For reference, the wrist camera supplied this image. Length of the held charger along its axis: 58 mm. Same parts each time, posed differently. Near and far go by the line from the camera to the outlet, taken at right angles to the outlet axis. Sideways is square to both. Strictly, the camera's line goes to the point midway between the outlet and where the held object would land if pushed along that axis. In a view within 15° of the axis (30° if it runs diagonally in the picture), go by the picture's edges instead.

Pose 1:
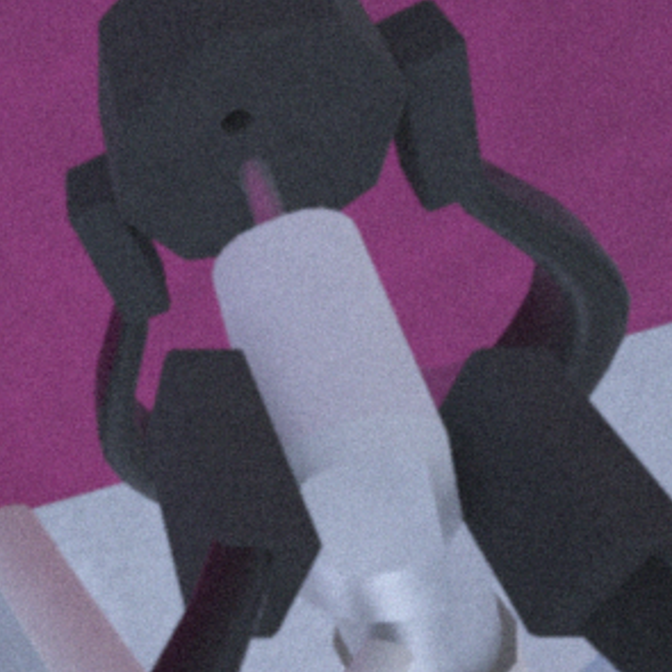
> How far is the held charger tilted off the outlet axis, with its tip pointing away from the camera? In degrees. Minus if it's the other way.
1

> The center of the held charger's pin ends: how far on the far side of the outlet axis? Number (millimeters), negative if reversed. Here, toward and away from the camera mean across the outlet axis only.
-0.1
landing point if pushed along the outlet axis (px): [251, 166]
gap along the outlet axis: 11.5 mm

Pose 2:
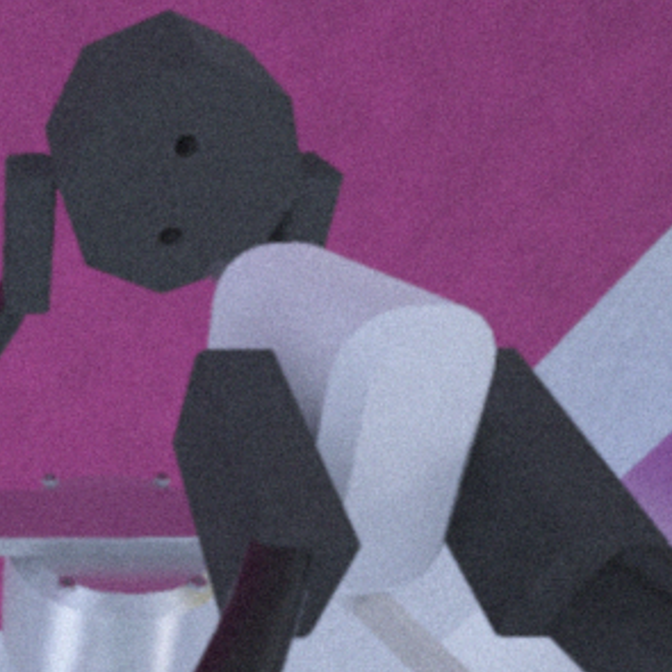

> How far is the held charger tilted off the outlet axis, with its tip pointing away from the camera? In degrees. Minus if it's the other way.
12

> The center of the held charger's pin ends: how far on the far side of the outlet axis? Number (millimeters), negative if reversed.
8.9
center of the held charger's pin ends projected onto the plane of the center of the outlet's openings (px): [174, 239]
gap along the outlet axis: 31.6 mm

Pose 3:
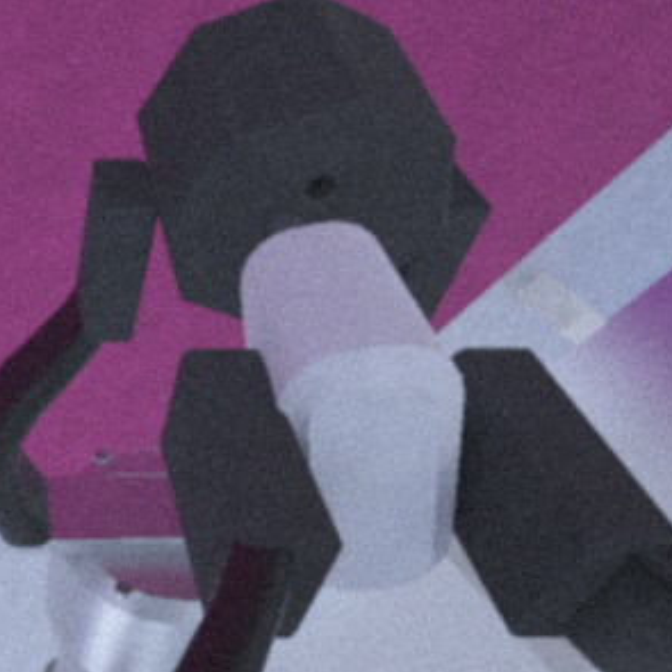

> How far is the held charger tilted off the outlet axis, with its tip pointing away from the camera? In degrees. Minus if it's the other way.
19

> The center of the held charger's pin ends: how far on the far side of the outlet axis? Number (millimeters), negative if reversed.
3.1
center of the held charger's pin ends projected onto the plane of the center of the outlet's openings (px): [281, 256]
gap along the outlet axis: 5.1 mm

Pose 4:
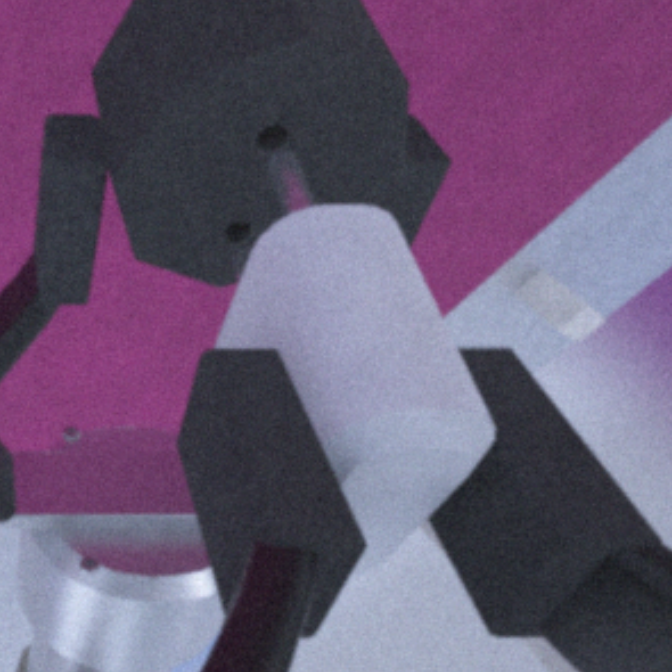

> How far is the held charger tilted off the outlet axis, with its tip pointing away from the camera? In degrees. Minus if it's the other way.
0

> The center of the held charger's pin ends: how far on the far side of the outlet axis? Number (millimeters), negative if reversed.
0.0
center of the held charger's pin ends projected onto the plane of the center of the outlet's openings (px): [254, 189]
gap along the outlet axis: 5.4 mm

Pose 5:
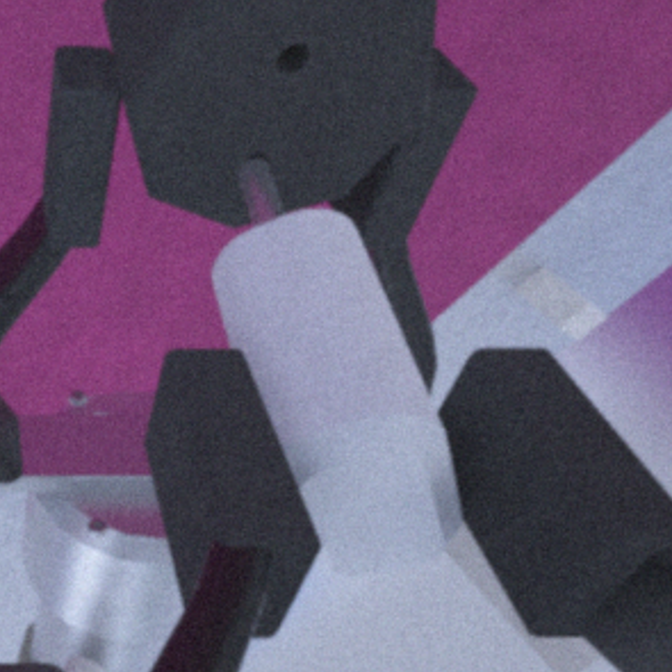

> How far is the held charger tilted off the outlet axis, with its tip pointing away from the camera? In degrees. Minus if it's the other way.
0

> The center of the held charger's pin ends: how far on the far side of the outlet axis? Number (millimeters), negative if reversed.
8.2
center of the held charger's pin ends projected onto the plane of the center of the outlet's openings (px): [252, 169]
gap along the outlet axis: 10.6 mm

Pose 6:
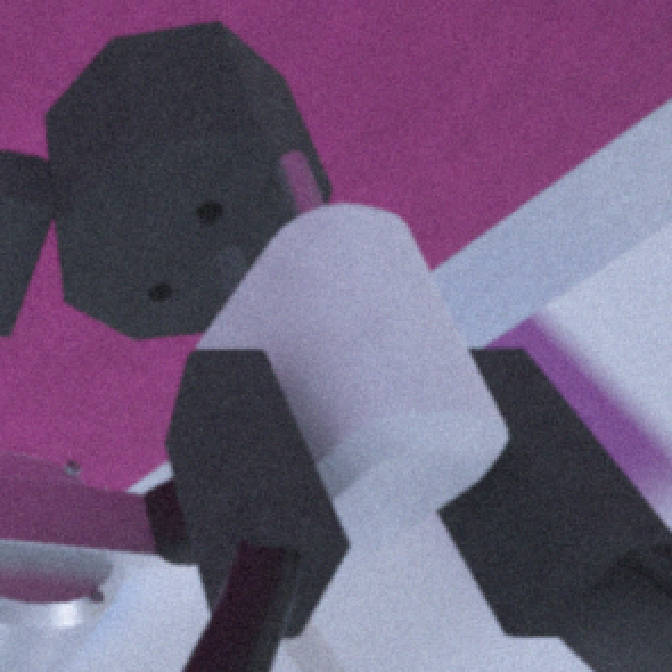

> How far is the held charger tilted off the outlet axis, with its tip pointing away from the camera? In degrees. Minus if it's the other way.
0

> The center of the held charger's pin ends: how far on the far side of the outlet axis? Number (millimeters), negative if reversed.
-7.6
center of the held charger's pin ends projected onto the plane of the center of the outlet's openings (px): [253, 198]
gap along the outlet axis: 3.0 mm

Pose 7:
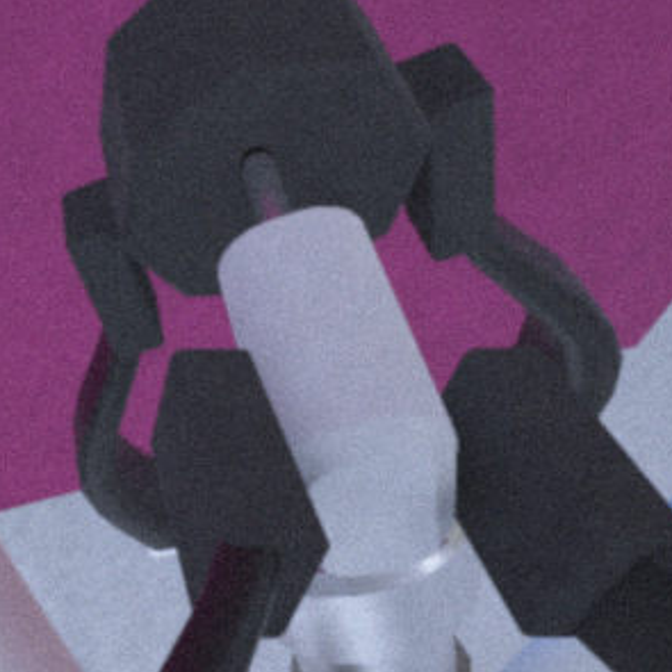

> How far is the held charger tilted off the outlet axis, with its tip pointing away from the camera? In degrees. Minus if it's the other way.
0

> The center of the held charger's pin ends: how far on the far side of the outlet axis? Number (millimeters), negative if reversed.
0.1
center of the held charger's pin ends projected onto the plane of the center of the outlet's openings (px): [265, 206]
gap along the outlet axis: 0.2 mm
